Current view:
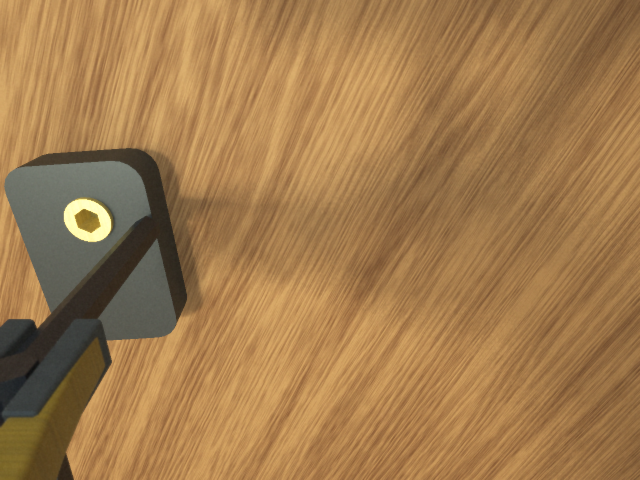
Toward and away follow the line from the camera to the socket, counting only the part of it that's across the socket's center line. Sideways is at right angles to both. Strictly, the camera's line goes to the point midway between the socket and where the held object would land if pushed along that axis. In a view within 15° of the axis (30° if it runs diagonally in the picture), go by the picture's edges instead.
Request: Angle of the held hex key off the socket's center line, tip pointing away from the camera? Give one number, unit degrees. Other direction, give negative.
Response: 2.3

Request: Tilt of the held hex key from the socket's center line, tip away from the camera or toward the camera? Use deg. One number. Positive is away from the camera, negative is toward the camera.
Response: 2.3
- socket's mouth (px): (87, 220)
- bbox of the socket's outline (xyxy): [74, 209, 100, 232]
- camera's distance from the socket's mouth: 18.2 cm
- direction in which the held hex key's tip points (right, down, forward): [-0.03, -0.40, 0.92]
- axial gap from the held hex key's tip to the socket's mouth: 1.6 mm
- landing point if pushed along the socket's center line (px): (149, 225)
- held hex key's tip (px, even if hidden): (148, 227)

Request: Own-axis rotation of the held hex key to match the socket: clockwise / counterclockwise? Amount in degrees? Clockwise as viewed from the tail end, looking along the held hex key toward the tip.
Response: counterclockwise, 3.7°
